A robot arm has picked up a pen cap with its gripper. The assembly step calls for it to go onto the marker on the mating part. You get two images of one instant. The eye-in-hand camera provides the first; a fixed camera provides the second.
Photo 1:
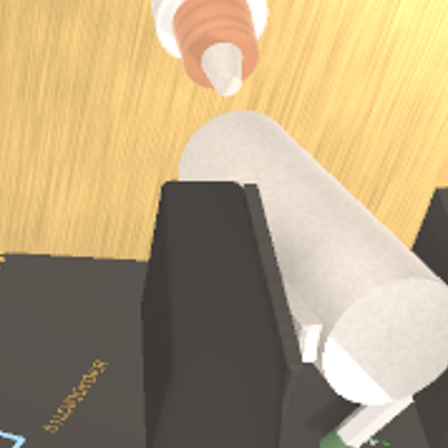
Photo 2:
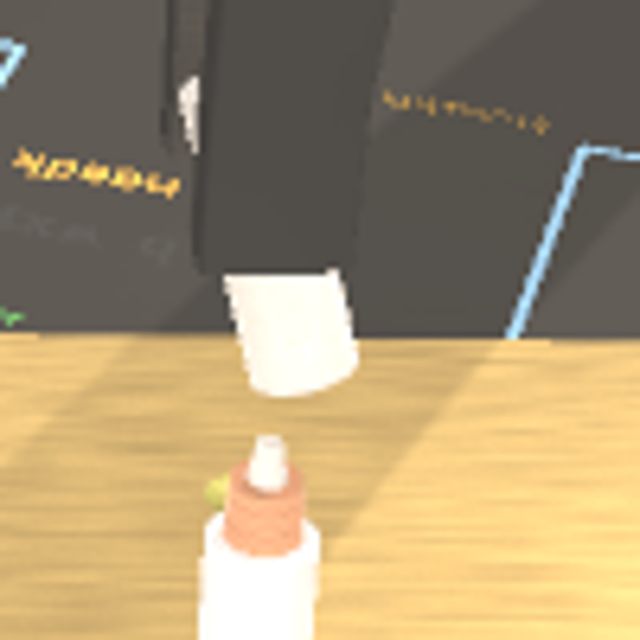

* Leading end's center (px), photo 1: (232, 162)
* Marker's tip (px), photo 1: (228, 86)
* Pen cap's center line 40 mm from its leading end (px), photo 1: (364, 309)
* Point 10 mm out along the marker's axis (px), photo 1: (238, 128)
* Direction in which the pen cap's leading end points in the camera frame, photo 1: [-0.18, -0.47, 0.87]
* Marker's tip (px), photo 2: (270, 440)
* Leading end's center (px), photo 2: (304, 372)
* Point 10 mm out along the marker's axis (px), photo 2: (274, 384)
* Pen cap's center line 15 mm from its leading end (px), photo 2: (282, 281)
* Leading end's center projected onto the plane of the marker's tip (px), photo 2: (299, 441)
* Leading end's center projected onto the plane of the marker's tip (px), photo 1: (219, 109)
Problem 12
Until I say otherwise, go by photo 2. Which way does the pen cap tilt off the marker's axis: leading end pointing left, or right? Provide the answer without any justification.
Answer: Right
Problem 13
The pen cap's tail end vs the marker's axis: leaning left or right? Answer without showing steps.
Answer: Left
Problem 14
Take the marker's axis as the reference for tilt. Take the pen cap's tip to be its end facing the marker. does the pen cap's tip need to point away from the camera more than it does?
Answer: yes
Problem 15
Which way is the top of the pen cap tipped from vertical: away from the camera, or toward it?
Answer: away
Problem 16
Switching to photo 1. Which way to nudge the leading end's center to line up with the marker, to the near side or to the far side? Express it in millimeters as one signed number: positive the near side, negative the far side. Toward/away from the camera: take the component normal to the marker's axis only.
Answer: 3.9
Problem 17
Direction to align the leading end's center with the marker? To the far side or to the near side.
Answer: Near side
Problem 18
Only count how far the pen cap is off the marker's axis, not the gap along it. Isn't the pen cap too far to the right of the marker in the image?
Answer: No
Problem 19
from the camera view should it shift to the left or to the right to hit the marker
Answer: to the right
